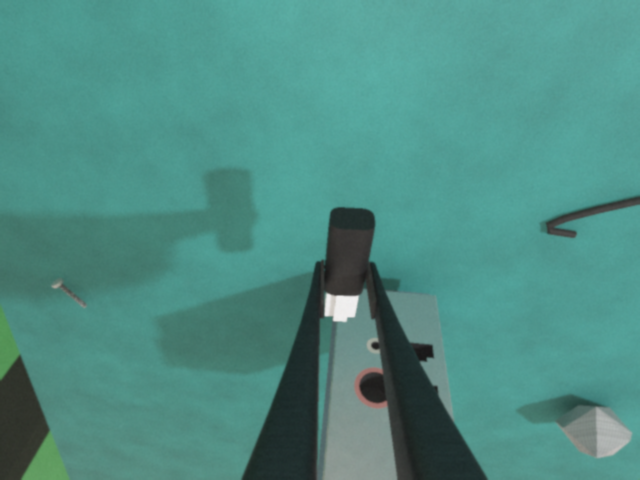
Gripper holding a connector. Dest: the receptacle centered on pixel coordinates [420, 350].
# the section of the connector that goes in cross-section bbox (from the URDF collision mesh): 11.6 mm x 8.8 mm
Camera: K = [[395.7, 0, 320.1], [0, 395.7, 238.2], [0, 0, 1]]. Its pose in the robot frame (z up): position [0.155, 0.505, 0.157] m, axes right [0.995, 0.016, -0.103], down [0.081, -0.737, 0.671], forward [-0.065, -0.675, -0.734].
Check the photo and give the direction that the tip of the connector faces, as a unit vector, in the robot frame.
[-0.04, -1.00, 0.01]
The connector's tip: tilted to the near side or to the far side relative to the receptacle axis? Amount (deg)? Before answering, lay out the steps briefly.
Tip at (339, 310)
30 mm back along its center line: (347, 256)
If it were straight, that would be at (343, 256)
The difference has a component of 0.9 px to the far side
At about 2.07 px/mm, that's 0.9 / 2.07 = 0.4 mm
Its back end leans asin(0.4 / 30) = 1° that way, so its tip points to the near side
Answer: Near side, 1 deg
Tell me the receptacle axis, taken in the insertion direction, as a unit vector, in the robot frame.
[0.00, -1.00, 0.00]
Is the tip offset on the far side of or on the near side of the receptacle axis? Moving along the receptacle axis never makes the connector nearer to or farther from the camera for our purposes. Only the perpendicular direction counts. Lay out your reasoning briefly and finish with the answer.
Tip at (339, 310), receptacle at (420, 350)
Gap along the axis ≈ 33.5 mm
Pushed straight in, it lands at (335, 355)
Its miss has a component of 26.5 px to the near side
Scale that way ≈ 1.9 px/mm
Offset = 26.5 / 1.9 = 13.9 mm
Answer: Near side
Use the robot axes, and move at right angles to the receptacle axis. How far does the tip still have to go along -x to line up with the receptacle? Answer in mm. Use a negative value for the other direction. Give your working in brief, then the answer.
Move right ≈ 36.5 mm, along [0.98, 0.00, 0.18]
Move to the far side ≈ 14.0 mm, along [0.18, 0.00, -0.98]
x: 36.5 × 0.98 + 14.0 × 0.18 = 38.3 mm
Answer: -38.3
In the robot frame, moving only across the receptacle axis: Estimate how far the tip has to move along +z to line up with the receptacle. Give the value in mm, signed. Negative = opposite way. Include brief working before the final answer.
Move right ≈ 36.5 mm, along [0.98, 0.00, 0.18]
Move to the far side ≈ 14.0 mm, along [0.18, 0.00, -0.98]
z: 36.5 × 0.18 + 14.0 × -0.98 = -7.2 mm
Answer: -7.2
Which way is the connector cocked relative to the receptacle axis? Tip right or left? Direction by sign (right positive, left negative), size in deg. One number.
-2
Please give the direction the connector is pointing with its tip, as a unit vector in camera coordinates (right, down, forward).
[-0.06, 0.74, 0.67]
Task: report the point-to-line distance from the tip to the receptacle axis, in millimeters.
39.0 mm
